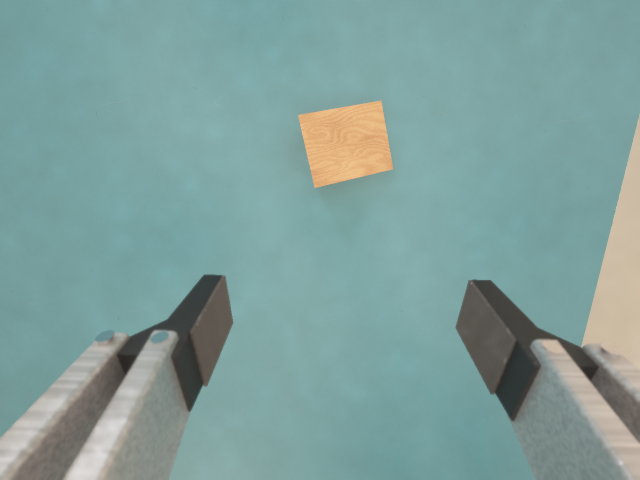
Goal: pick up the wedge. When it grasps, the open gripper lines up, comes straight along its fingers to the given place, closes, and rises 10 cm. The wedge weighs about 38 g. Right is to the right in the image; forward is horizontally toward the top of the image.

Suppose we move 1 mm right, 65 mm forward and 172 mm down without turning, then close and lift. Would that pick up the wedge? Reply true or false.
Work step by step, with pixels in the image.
Open fingertips: (286, 159) and (386, 160)
Their height above the table: -4 mm
Way in: a finger hits the wedge at (388, 170).
Answer: false

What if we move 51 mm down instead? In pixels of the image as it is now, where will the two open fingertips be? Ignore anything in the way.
(258, 263) and (421, 266)

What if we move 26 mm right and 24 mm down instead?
(299, 279) and (493, 283)

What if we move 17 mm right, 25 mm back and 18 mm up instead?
(264, 387) and (526, 394)

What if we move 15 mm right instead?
(267, 300) and (500, 305)
